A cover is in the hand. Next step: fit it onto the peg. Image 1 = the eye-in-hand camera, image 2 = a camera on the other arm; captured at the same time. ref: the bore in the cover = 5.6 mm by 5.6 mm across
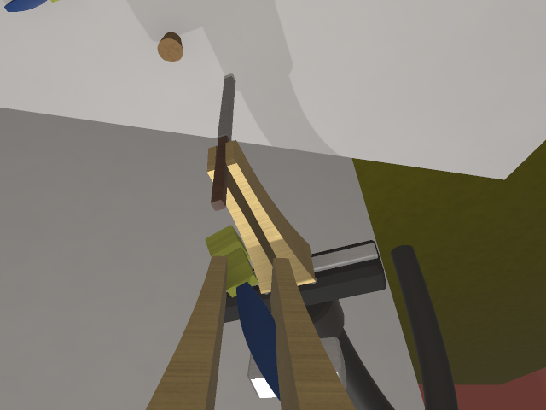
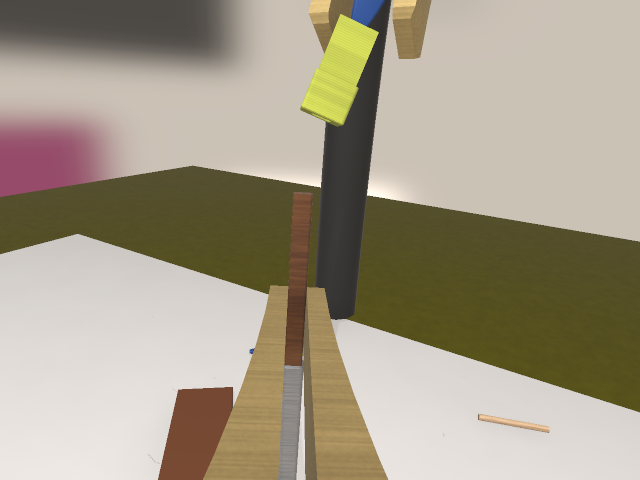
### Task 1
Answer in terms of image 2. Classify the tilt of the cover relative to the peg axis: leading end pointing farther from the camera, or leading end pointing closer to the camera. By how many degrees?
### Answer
0°

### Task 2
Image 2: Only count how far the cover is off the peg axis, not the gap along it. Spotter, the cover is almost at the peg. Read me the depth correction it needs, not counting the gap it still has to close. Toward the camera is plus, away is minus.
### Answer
-0.9 mm

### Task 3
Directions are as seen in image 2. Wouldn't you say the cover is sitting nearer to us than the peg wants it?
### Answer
Yes

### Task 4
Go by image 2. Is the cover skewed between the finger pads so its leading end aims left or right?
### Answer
Left

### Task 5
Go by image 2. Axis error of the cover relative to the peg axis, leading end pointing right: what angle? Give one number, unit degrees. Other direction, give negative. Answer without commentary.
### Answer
-19

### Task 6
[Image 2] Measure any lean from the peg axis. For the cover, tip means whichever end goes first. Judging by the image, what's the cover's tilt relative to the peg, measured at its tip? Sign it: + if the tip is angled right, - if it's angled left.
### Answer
-19°

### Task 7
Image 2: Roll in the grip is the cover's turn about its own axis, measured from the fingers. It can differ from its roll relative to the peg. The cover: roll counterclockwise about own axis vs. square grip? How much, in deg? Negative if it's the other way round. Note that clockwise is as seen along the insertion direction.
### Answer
25
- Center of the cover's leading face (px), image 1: [224, 240]
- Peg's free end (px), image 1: [218, 205]
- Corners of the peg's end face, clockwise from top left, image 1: [209, 202], [221, 199], [226, 208], [215, 211]
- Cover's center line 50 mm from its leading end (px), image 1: [270, 354]
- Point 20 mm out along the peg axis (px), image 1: [214, 241]
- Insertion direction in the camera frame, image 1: [-0.03, -0.69, 0.73]
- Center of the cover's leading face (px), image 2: [320, 117]
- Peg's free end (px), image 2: [303, 193]
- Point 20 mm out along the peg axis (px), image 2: [307, 116]
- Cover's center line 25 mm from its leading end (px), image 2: [360, 21]
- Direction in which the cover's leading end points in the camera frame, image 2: [-0.39, 0.90, 0.20]
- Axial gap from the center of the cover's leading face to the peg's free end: 19.9 mm
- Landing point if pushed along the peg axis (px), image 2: [315, 194]
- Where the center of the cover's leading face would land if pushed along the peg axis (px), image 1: [226, 205]

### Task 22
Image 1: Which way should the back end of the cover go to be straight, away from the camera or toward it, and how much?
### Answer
Away from the camera, 8 degrees.

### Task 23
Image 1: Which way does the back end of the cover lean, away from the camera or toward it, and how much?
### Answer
Toward the camera, 8 degrees.
